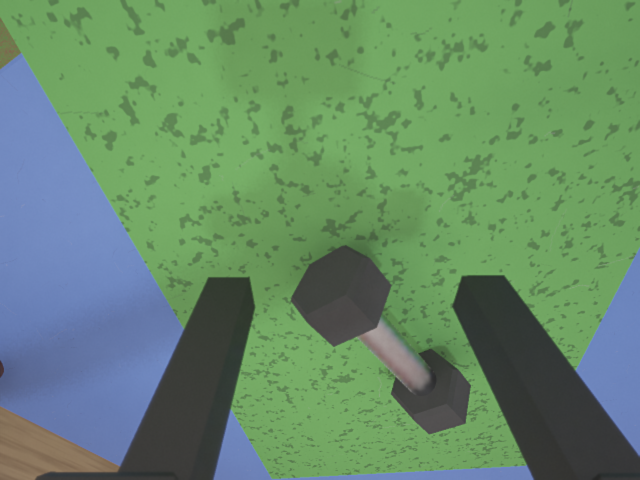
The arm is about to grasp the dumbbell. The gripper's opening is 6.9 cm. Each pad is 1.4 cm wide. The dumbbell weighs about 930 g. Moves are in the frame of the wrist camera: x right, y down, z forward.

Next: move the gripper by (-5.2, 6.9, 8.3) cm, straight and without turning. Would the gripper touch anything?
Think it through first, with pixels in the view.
Path of the gripper's tip: (353, 289) to (253, 380)
Height above the table: 8.9 cm to 6.0 cm
Nothing is in the way.
Answer: No.
